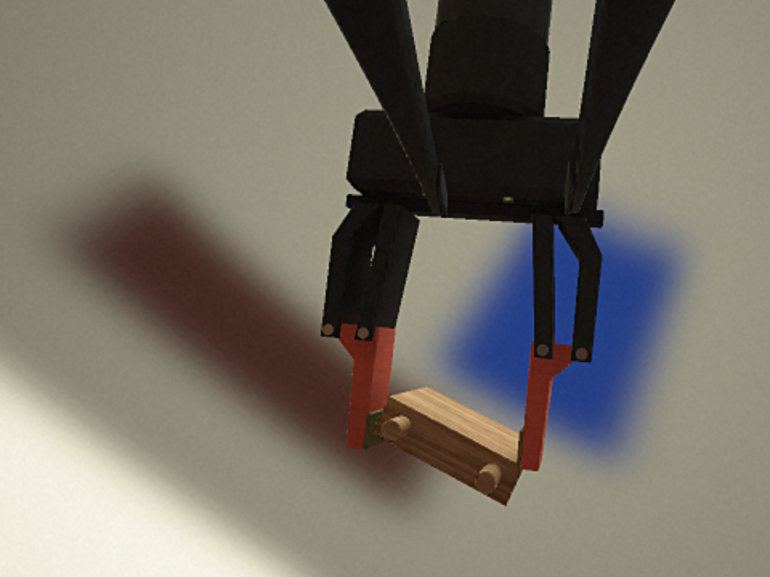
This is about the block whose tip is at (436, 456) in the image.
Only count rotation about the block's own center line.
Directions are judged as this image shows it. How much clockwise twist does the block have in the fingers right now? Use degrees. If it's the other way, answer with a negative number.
+20

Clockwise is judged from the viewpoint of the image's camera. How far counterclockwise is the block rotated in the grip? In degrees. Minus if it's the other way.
-20

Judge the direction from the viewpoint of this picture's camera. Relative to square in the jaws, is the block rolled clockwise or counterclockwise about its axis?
Clockwise
